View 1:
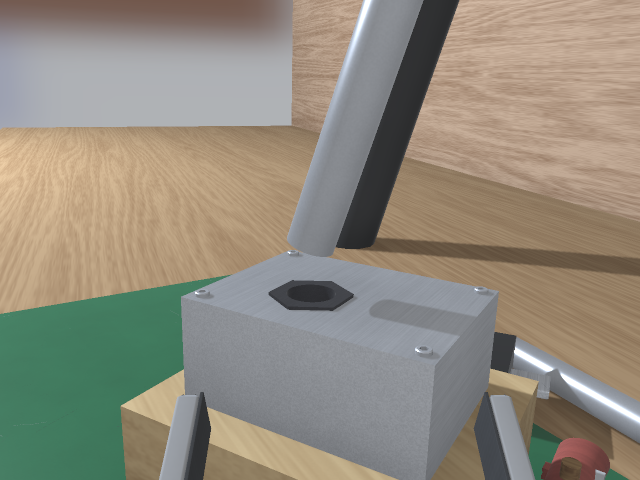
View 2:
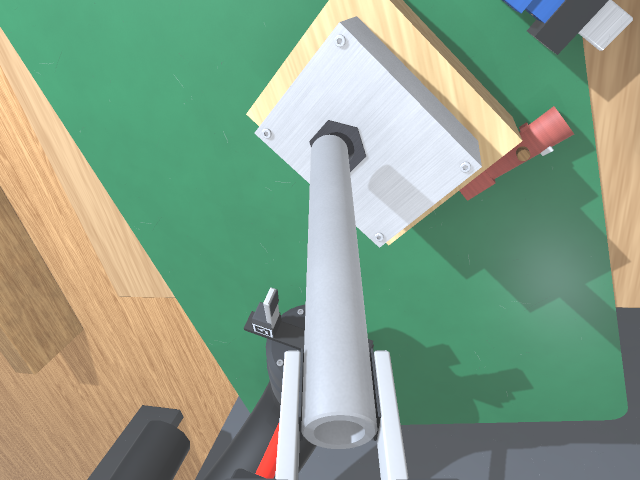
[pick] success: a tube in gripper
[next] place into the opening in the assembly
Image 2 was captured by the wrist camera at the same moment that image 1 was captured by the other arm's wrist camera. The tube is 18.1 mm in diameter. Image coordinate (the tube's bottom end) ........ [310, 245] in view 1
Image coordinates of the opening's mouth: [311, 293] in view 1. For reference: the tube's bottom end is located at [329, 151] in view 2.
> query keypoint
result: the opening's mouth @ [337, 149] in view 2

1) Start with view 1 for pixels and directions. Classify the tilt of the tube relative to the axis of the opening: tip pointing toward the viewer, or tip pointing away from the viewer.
away
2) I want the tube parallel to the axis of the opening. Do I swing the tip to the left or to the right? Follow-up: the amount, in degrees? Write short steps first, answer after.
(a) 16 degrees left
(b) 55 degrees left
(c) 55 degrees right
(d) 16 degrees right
Tip at [310, 245]
50 mm back along its center line: [354, 115]
If it were straight, that would be at [313, 107]
The difference has a component of 40.8 px to the right
At about 2.9 px/mm, that's 40.8 / 2.9 = 14.1 mm
Its tail end leans asin(14.1 / 50) = 16° that way, so its tip points to the left
Answer: d
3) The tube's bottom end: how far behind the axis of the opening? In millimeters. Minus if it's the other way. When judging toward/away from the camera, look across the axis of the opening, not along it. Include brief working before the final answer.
View 1: tip at [310, 245], opening at [311, 293]
View 2: tip at [329, 151], opening at [337, 149]
Let g be the gap along the axis, d the offset away from view 1's camera, and s the offset to the right in view 1
s ≈ -0.8 mm
In view 1 it looks 17.7 mm out along the axis: 0.93 g + 0.36 d = 17.7
In view 2 it looks 3.2 mm out along the axis: 0.39 g - 0.85 d - 0.36 s = 3.2
Solving: g = 17.3 mm, d = 4.5 mm
Answer: 4.5
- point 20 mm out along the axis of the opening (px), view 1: [312, 241]
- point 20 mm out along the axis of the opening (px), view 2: [327, 162]
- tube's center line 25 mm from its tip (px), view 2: [330, 178]
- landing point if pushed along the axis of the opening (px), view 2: [337, 140]
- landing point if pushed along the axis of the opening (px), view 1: [309, 288]
